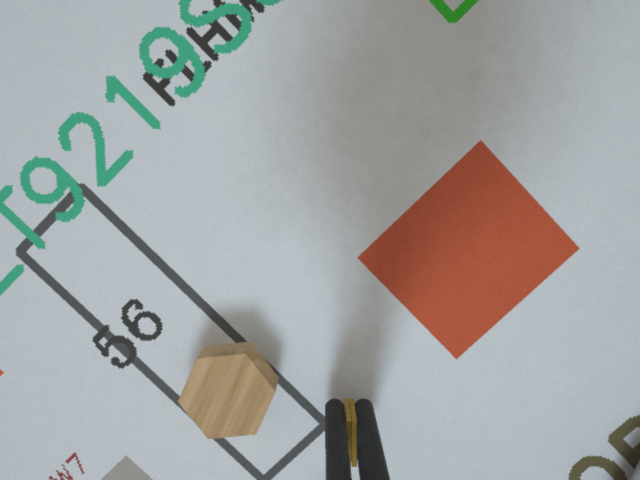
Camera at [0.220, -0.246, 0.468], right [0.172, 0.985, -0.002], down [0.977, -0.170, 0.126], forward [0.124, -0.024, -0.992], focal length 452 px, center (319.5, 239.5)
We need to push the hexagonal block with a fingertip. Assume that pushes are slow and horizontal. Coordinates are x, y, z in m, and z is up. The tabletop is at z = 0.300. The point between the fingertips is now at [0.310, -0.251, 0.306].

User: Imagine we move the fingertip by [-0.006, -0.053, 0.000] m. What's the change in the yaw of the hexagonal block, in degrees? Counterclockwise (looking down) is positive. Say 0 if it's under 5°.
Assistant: -52
